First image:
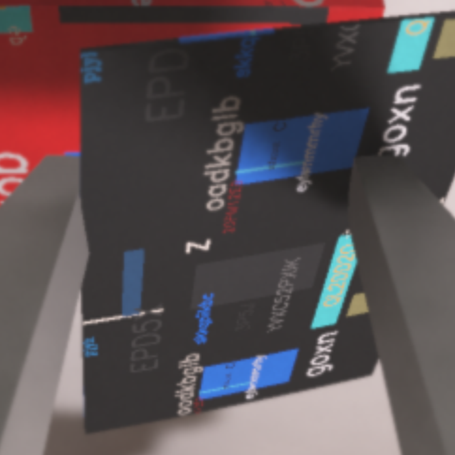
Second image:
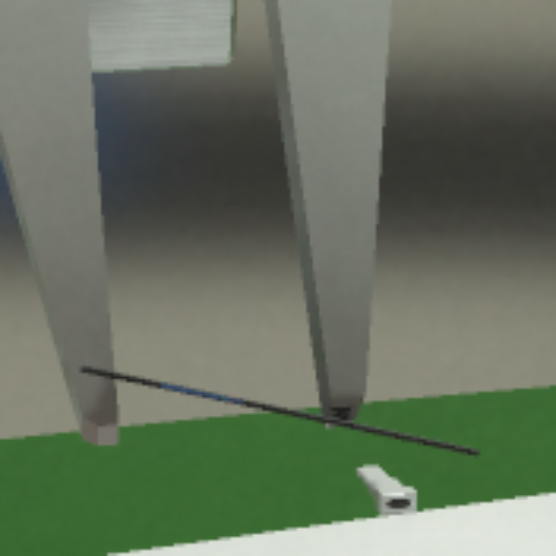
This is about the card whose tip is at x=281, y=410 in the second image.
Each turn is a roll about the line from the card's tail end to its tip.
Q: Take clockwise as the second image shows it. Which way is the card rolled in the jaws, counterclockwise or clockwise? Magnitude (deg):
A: 16 degrees clockwise

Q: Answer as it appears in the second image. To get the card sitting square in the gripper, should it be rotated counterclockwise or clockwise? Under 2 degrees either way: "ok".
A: counterclockwise
